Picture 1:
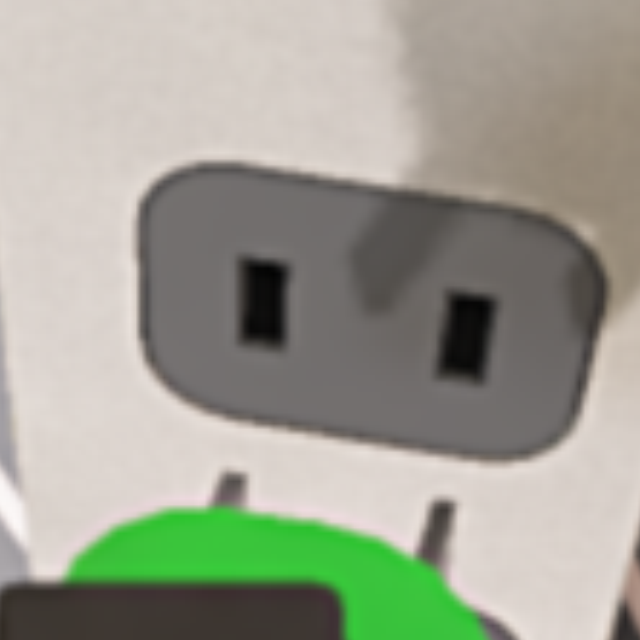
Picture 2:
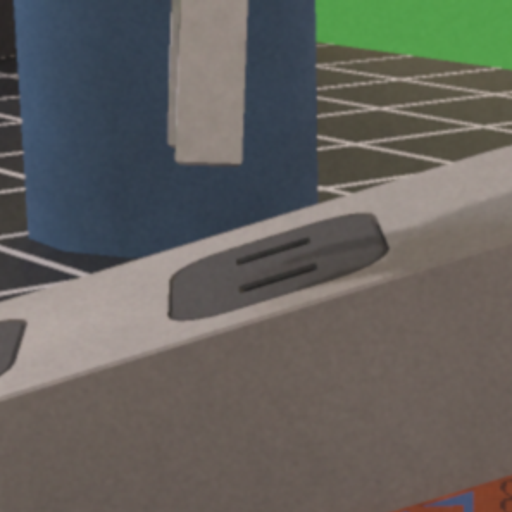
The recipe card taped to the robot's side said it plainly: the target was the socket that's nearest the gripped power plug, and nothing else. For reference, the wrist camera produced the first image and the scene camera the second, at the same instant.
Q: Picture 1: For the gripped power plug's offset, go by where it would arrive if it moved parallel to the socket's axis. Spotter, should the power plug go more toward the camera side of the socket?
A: Yes

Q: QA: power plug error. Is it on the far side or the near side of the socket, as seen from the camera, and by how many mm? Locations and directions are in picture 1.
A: Far side, 3.4 mm

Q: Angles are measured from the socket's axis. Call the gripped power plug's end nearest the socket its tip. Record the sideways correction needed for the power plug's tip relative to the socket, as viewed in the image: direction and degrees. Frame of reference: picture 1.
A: Left, 4°

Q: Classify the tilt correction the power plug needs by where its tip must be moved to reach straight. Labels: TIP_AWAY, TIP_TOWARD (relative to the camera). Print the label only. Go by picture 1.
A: TIP_TOWARD

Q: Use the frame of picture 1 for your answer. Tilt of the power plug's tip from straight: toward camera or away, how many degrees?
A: Away, 20°

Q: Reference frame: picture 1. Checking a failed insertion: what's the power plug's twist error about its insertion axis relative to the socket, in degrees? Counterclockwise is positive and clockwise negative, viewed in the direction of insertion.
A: 4°

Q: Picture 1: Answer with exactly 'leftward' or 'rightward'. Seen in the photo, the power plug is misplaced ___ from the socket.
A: rightward

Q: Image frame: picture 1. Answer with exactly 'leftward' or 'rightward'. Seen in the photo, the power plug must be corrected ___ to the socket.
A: leftward
